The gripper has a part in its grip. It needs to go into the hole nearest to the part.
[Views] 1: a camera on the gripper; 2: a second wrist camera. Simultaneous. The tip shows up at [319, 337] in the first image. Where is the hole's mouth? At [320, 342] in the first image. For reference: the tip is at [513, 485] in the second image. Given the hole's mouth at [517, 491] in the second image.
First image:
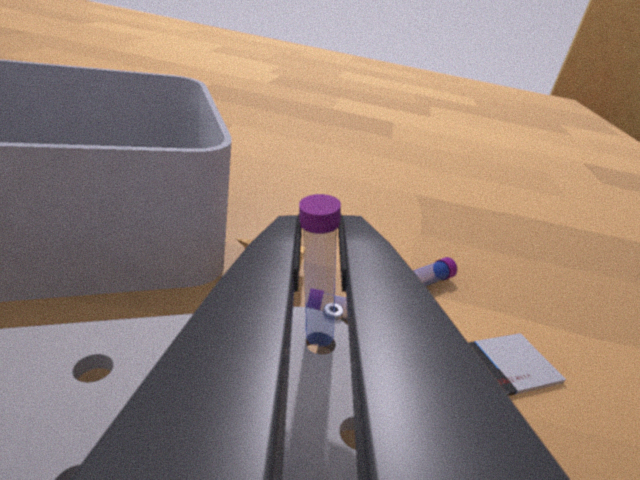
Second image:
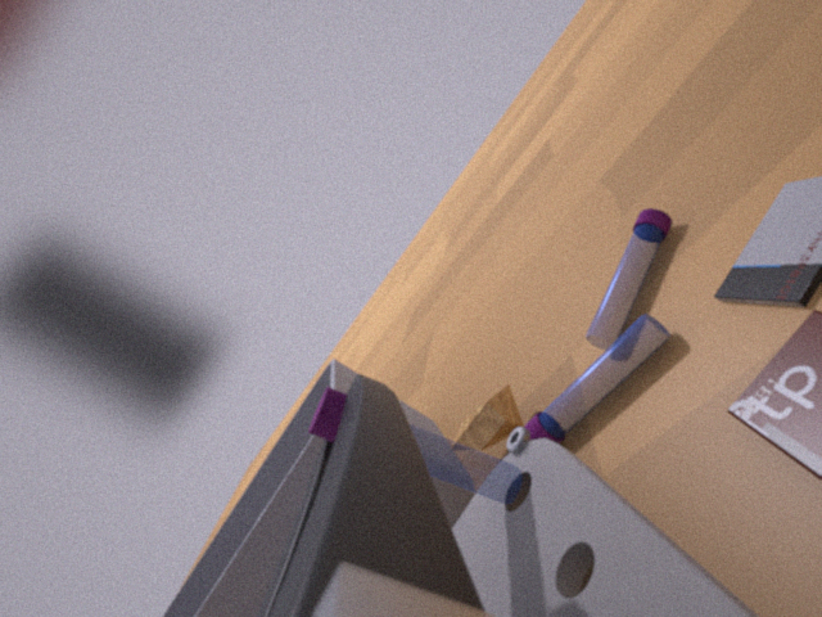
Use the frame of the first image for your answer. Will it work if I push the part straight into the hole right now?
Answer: No. Tilt the part's back end 8.7 degrees right and 4.6 degrees farther from the camera, pivoting on its tip. Move the part 0.6 mm right and 1.5 mm closer to the camera. Then push it straight in.
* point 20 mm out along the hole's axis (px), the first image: [332, 289]
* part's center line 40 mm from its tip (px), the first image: [319, 223]
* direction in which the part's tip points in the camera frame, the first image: [0.00, 0.83, 0.56]
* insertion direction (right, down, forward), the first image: [-0.16, 0.84, 0.51]
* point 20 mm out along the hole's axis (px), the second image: [441, 444]
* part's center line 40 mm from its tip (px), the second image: [342, 419]
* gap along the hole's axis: 0.8 mm
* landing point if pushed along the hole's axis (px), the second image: [516, 487]
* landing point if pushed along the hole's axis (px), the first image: [319, 339]

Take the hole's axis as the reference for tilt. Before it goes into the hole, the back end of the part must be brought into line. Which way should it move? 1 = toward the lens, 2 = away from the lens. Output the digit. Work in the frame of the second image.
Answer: 1

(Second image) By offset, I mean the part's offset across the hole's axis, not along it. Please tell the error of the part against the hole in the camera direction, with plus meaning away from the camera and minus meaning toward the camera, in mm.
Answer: +1.5 mm

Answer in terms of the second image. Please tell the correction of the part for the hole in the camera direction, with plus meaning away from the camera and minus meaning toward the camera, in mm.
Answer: -1.5 mm
